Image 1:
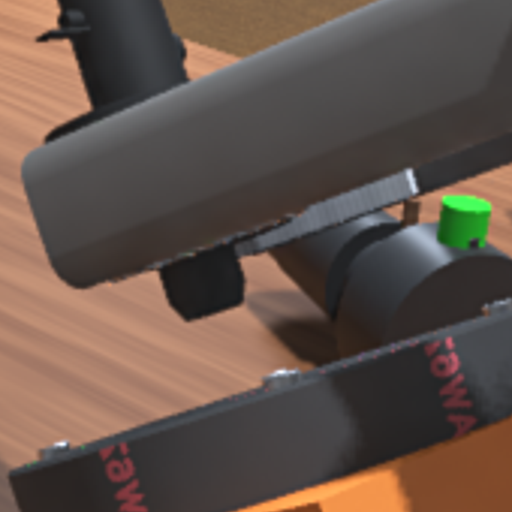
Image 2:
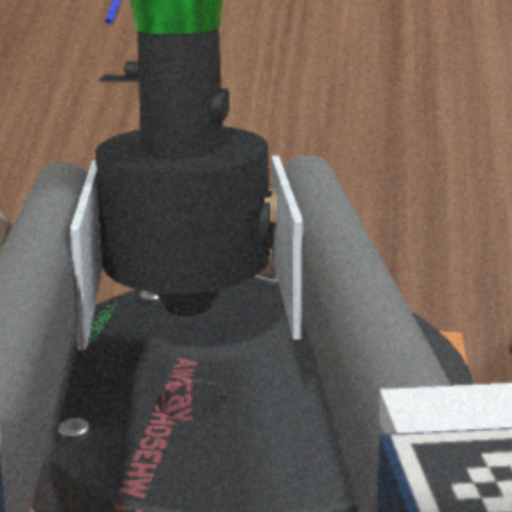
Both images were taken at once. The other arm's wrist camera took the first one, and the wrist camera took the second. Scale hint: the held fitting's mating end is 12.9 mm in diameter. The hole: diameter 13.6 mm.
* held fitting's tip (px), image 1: (214, 313)
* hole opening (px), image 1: (305, 376)
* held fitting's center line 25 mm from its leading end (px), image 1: (164, 163)
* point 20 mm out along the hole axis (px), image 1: (265, 254)
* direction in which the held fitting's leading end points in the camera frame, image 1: [0.31, 0.95, 0.10]
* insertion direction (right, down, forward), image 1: [0.30, 0.95, 0.09]
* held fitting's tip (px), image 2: (188, 305)
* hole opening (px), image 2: (192, 399)
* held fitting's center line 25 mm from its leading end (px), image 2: (183, 188)
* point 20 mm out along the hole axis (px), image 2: (190, 304)
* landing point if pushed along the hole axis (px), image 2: (189, 366)
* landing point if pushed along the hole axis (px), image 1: (241, 396)
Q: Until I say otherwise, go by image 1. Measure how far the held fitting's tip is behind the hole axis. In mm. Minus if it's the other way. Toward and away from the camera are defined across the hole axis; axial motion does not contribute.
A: +6.2
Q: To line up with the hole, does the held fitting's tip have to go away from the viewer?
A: no
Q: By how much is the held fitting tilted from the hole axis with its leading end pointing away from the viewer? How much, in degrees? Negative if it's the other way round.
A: +1
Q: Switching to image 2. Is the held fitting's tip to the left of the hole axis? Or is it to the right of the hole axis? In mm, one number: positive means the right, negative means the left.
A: -0.4
